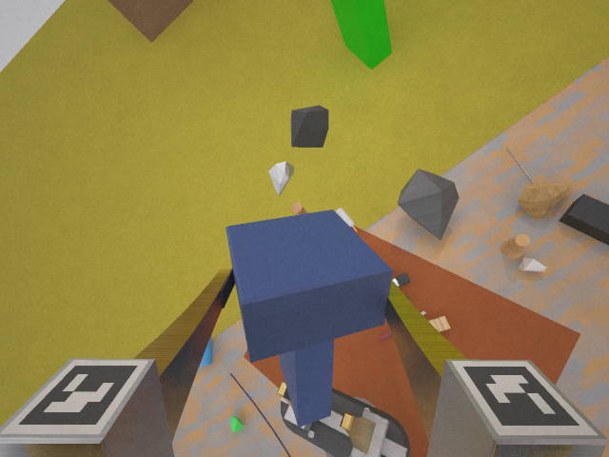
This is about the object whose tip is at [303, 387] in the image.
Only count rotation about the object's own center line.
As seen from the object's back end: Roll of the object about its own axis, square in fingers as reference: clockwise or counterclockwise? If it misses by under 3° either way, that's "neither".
Counterclockwise
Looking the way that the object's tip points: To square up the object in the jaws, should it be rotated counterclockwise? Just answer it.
No
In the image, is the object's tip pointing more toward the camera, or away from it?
Away
